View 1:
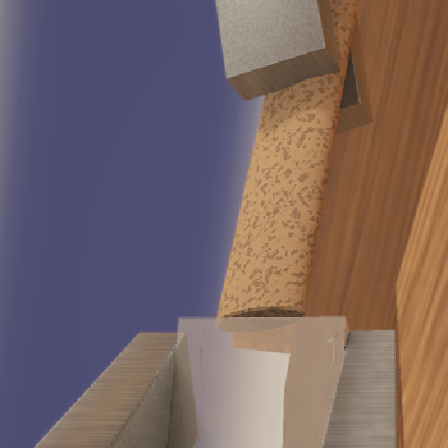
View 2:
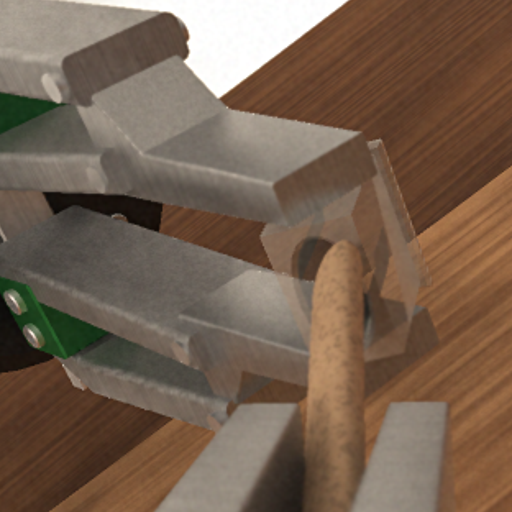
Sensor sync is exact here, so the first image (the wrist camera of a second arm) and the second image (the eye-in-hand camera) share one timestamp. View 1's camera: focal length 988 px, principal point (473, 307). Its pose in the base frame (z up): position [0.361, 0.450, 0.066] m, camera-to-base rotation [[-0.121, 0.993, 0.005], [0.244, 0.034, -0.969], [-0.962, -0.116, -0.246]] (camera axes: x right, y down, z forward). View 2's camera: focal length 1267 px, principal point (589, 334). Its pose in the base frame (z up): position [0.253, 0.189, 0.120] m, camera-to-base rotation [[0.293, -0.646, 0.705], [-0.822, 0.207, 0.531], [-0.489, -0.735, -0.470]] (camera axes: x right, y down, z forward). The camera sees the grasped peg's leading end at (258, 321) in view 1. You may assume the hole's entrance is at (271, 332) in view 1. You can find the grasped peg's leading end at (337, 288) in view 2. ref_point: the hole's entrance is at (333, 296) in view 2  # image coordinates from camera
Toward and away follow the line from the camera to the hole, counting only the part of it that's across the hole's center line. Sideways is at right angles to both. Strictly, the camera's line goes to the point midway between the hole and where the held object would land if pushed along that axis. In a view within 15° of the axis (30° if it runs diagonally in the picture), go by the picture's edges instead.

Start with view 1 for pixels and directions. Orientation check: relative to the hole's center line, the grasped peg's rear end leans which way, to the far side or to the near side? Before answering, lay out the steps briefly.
Leading end at (258, 321)
30 mm back along its center line: (292, 148)
If it were straight, that would be at (271, 134)
The difference has a component of 10.4 px to the far side
At about 3.19 px/mm, that's 10.4 / 3.19 = 3.3 mm
Its rear end leans asin(3.3 / 30) = 6° that way, so its leading end points to the near side
Answer: Far side
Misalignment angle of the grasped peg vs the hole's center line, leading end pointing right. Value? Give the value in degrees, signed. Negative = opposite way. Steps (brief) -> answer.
Leading end at (258, 321)
30 mm back along its center line: (292, 148)
If it were straight, that would be at (271, 134)
The difference has a component of 22.3 px right
At about 6.65 px/mm, that's 22.3 / 6.65 = 3.4 mm
Its rear end leans asin(3.4 / 30) = 7° that way, so its leading end points left
Answer: -7
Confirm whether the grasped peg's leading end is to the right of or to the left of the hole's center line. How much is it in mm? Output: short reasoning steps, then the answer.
Leading end at (258, 321), hole at (271, 332)
Gap along the axis ≈ 2.4 mm
Pushed straight in, it lands at (257, 337)
Its miss has a component of 12.9 px left
Scale that way ≈ 7.31 px/mm
Offset = 12.9 / 7.31 = 1.8 mm
Answer: 1.8 mm left
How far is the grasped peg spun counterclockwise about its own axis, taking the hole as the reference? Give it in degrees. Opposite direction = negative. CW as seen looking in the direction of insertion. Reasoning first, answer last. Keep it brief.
Across its leading end, its midline runs from (218, 328) to (301, 312)
Matched to the hole, that would run from (206, 317) to (311, 324)
So it's rolled about 29° clockwise
Answer: -29
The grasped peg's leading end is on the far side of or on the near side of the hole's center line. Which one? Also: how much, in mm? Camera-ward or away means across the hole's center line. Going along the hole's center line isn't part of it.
2.2 mm to the far side
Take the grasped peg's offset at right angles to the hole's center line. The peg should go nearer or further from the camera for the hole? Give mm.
Nearer, 2.2 mm.
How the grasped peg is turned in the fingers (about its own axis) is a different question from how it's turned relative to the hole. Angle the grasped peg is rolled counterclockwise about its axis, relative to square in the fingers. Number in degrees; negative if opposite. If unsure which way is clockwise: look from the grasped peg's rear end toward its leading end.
-15
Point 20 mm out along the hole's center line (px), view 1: (278, 202)
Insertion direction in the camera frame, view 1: [0.01, 0.94, -0.34]
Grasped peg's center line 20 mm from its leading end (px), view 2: (336, 371)
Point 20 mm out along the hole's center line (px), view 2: (306, 372)
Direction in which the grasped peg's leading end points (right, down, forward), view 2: [-0.15, -0.54, 0.83]
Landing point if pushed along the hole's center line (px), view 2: (340, 280)
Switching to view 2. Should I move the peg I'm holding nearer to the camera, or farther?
I should move it farther.
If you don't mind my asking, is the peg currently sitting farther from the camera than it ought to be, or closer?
closer
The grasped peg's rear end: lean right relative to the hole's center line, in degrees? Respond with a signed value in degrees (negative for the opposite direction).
9
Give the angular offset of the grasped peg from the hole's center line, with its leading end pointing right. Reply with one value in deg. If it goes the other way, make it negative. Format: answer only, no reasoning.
-9
